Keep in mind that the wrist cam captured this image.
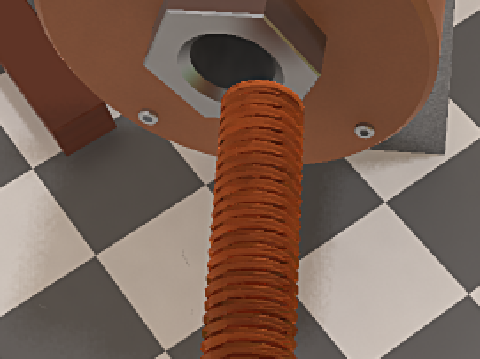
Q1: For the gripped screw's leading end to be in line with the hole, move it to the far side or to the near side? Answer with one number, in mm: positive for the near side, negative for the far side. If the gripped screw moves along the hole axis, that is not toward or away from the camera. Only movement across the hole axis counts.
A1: -4.4

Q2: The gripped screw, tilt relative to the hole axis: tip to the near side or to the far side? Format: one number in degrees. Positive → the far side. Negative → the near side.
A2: 2

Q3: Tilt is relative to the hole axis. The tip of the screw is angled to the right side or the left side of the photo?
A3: It is angled to the left side.

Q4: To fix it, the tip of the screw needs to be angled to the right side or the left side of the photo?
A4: It needs to be angled to the right side.

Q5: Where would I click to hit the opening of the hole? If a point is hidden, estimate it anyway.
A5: (230, 71)

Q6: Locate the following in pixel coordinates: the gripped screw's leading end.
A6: (262, 105)

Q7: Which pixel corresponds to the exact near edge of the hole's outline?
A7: (235, 43)

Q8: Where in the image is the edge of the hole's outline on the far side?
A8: (226, 97)

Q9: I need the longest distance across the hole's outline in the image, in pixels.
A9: 89

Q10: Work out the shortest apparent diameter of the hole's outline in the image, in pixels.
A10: 55

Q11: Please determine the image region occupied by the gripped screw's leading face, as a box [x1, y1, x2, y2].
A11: [224, 80, 301, 129]

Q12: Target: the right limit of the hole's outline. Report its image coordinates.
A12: (273, 82)

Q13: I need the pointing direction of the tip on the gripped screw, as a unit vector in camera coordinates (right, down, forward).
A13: [0.00, -0.93, 0.38]

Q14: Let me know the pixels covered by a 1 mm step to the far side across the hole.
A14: 3.3

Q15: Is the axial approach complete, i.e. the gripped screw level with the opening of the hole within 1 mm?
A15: No

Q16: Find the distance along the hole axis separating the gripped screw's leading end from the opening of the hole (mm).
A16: 9.2

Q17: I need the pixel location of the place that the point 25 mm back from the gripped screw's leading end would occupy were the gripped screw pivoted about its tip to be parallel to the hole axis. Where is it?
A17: (241, 220)

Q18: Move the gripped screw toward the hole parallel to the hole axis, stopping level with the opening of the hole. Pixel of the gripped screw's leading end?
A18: (270, 66)

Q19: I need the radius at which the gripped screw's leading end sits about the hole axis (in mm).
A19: 8.3
